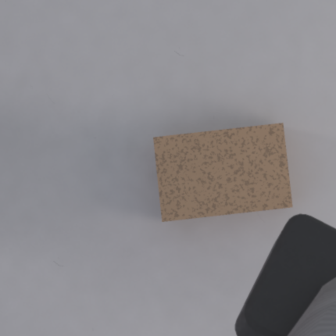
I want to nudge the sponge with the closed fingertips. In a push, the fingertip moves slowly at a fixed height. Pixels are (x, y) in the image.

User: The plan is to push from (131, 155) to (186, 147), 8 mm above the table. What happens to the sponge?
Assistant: It slides, and turns clockwise by about 15° (seen from above).
